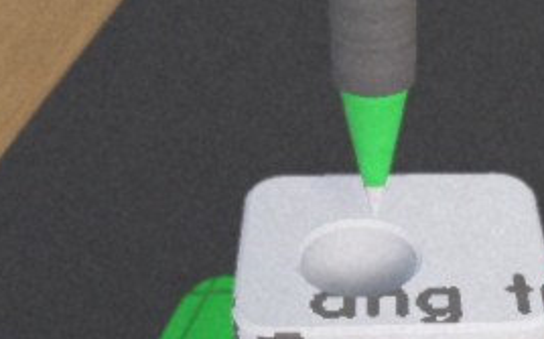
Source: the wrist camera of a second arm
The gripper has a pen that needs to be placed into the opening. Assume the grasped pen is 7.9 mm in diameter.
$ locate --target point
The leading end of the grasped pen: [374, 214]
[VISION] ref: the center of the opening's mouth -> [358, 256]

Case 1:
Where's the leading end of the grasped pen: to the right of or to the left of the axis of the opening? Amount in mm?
1.6 mm right

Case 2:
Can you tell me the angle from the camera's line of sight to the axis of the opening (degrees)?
53

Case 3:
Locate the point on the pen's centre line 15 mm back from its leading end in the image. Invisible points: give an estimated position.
[373, 85]

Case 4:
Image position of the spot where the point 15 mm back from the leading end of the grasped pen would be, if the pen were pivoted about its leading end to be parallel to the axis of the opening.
[375, 85]

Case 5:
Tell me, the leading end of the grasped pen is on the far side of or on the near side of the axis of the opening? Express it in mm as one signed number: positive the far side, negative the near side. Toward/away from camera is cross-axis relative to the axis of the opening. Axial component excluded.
-1.0

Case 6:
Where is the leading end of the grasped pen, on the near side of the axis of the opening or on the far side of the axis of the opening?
Near side

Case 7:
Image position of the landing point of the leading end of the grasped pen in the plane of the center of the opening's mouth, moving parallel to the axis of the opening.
[374, 262]

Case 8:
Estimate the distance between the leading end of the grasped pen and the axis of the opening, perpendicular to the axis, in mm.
1.9
